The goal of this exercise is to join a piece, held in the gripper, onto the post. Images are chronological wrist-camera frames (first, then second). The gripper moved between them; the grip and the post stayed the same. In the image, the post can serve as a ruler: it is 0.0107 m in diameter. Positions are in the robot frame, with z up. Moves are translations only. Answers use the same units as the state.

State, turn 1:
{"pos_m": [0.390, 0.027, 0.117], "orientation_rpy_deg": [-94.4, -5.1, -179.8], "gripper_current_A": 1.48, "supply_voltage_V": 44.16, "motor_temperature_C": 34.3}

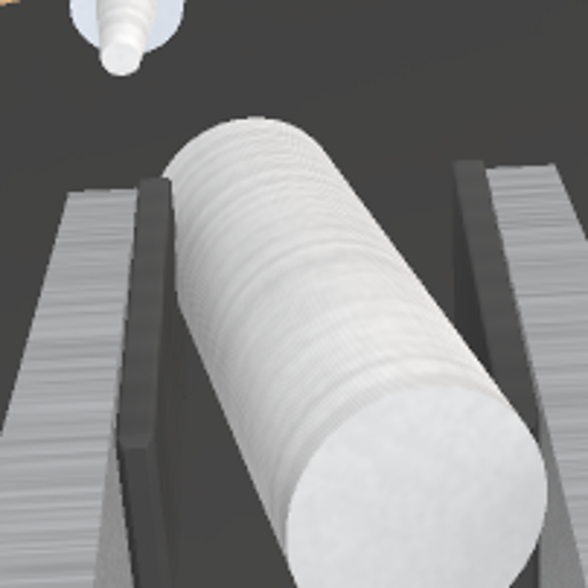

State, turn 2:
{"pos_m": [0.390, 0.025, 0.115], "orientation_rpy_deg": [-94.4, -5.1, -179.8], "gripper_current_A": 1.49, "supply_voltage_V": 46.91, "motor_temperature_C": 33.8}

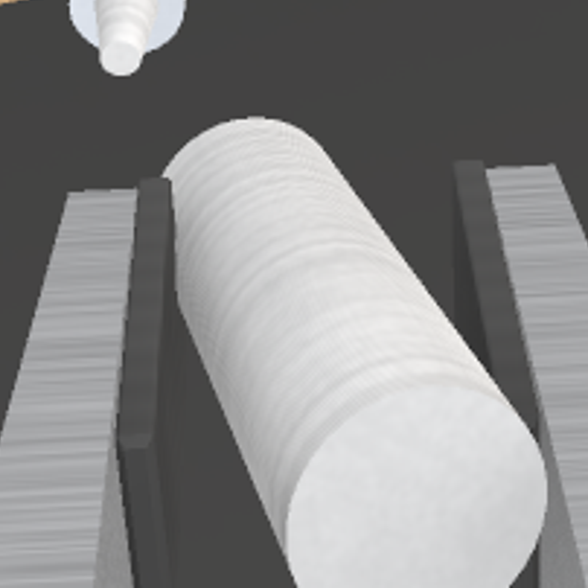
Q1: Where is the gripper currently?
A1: [0.390, 0.025, 0.115]

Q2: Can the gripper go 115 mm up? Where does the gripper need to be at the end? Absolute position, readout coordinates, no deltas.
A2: [0.390, 0.025, 0.230]

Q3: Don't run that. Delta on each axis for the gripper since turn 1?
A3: [0.000, -0.002, -0.002]
